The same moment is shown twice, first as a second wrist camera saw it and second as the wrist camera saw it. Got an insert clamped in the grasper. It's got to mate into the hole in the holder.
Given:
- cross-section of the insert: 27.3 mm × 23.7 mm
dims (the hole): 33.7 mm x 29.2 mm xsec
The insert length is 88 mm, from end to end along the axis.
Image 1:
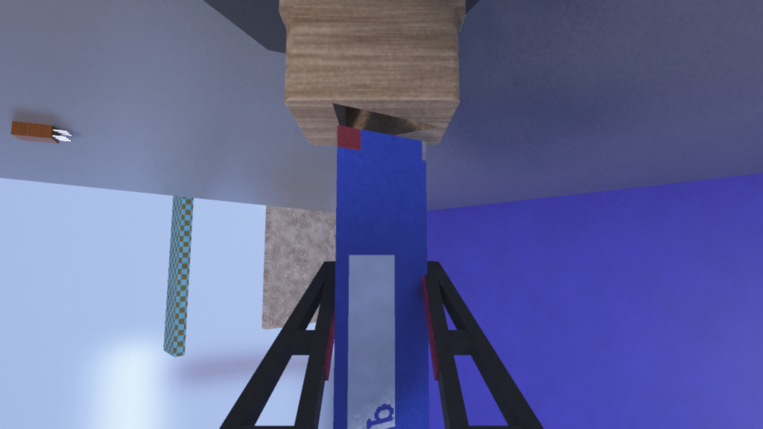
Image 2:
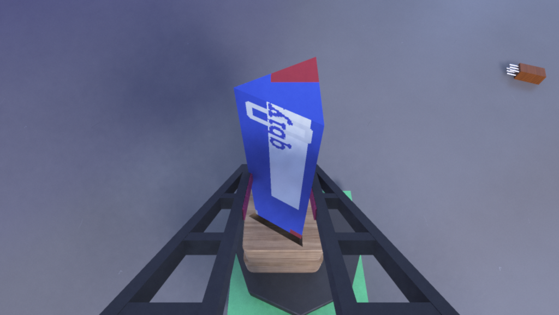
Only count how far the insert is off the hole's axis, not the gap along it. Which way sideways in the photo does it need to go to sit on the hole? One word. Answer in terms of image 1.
right
